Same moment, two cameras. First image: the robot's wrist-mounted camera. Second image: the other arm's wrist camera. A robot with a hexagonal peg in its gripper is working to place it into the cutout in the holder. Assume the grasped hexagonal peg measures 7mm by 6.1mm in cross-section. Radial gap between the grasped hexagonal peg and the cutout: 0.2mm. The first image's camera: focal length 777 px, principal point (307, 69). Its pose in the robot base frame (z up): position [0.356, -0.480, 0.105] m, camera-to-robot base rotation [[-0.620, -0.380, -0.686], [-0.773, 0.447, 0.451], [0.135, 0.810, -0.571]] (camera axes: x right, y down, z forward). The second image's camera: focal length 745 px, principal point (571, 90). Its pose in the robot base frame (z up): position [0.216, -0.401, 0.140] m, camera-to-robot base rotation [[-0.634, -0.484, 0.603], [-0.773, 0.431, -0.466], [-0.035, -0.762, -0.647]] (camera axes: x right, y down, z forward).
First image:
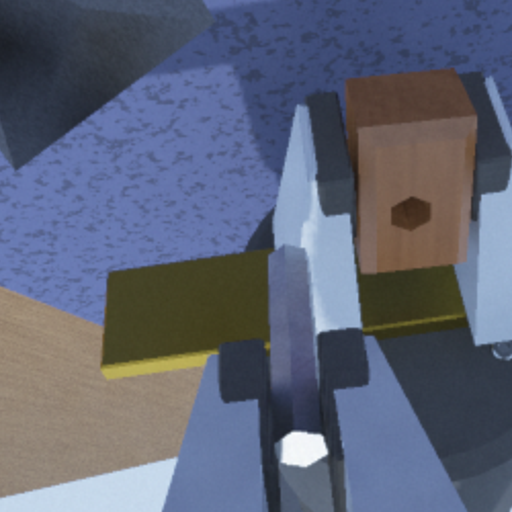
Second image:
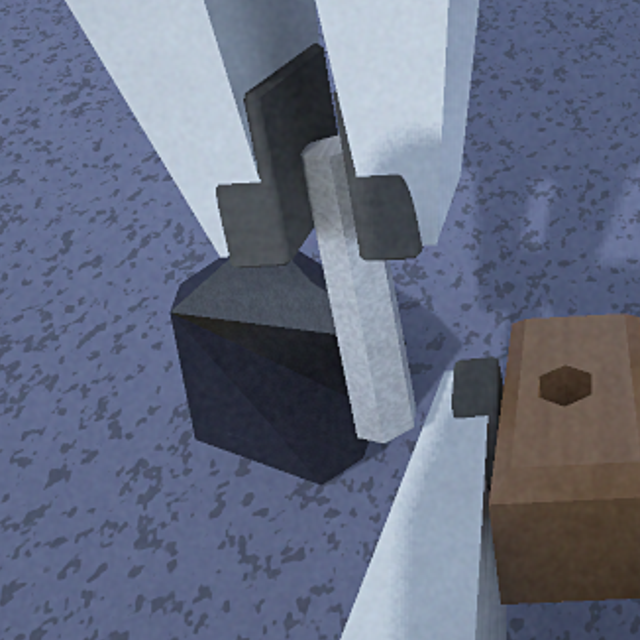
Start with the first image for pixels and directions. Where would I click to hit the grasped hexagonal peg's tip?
(289, 260)
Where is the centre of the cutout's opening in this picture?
(411, 214)
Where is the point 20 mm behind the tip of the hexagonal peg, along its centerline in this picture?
(295, 363)
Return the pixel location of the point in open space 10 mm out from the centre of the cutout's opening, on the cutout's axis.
(425, 260)
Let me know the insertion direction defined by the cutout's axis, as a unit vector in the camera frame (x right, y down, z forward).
[-0.10, -0.53, 0.85]
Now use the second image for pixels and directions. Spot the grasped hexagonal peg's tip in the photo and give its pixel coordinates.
(387, 421)
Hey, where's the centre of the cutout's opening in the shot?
(565, 385)
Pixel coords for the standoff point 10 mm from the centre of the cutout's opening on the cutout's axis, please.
(559, 312)
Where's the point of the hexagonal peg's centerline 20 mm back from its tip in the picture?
(356, 260)
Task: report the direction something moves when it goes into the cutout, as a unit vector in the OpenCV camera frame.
[0.06, 0.95, 0.30]
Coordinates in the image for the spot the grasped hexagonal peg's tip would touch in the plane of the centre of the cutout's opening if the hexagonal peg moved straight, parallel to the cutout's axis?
(388, 429)
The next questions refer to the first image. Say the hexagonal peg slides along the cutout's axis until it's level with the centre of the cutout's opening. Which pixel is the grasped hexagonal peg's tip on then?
(288, 255)
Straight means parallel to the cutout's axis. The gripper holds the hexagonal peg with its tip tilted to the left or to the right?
The tip is tilted to the right.
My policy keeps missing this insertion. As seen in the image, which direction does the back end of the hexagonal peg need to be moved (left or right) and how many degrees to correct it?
Right, 2 degrees
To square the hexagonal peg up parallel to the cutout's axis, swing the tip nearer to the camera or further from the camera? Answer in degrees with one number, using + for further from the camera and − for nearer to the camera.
-3
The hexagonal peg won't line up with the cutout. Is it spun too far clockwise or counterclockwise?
It's spun 8° too far counterclockwise.
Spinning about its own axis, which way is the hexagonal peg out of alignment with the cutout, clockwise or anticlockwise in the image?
It's out anticlockwise.
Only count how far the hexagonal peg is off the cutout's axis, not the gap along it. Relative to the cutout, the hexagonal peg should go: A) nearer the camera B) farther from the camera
A
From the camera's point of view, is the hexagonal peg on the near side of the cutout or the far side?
The far side.
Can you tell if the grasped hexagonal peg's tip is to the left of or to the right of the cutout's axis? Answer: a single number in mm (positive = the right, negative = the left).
-20
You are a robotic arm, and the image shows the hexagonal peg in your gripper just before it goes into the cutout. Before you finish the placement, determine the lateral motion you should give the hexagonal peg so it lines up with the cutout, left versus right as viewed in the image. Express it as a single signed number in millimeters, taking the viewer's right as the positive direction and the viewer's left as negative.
+20 mm
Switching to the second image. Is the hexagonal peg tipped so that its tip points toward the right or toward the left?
Its tip points toward the right.
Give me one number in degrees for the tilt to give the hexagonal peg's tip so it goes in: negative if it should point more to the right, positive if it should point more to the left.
+2°
